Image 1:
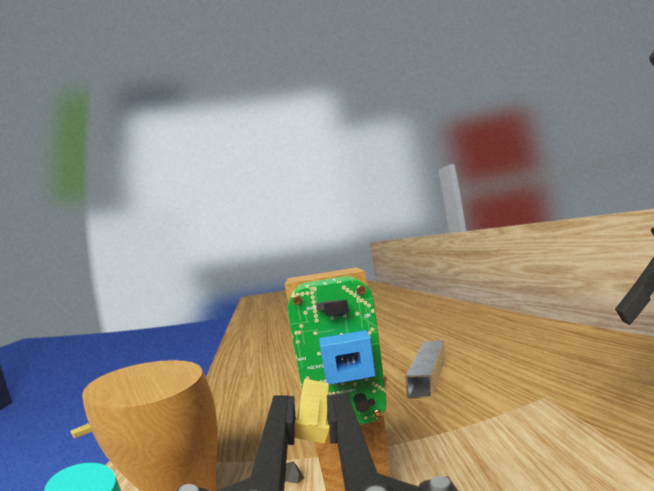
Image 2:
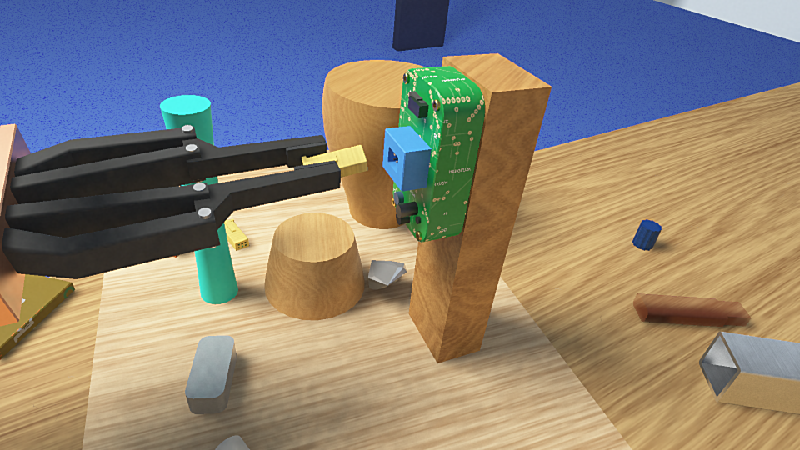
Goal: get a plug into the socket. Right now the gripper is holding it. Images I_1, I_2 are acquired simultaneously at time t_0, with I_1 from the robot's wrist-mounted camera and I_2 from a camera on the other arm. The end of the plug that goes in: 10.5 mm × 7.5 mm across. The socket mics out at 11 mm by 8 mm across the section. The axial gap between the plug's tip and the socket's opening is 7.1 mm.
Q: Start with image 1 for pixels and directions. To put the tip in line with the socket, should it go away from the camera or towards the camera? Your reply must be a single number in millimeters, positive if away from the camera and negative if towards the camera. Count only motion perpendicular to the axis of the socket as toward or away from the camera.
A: -6.2
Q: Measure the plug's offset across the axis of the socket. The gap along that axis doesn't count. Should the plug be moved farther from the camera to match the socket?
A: No
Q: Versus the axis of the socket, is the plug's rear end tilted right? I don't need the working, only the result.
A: no
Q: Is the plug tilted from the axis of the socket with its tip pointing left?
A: no
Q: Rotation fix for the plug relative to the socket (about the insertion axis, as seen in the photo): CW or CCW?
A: CCW
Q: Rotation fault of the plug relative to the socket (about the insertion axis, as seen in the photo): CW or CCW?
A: CW
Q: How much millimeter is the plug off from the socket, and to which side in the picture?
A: 16.2 mm to the left
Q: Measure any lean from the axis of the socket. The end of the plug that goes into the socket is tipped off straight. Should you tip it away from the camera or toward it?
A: away
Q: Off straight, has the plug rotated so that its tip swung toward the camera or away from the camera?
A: Toward the camera
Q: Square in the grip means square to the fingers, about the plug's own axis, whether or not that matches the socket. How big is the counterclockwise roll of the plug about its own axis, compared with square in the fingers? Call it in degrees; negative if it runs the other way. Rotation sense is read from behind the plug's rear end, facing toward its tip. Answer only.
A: -12
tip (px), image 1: (315, 387)
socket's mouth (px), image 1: (348, 361)
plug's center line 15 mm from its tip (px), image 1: (312, 410)
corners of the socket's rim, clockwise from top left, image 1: (334, 355), (359, 351), (362, 367), (337, 372)
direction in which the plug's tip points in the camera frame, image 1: [0.03, -0.20, 0.98]
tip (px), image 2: (364, 157)
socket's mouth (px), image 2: (393, 159)
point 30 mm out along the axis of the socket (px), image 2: (326, 169)
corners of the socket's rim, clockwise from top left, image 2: (388, 146), (398, 157), (397, 174), (387, 161)
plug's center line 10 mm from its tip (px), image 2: (343, 162)
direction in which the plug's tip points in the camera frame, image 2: [0.96, -0.26, 0.14]
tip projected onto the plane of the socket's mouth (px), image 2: (378, 155)
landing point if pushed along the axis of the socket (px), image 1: (314, 381)
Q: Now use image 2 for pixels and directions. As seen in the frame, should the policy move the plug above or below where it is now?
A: Below
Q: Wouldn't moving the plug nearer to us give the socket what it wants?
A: Yes
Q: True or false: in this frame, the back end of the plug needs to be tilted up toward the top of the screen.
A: True
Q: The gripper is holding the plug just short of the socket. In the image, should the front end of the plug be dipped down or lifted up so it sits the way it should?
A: down
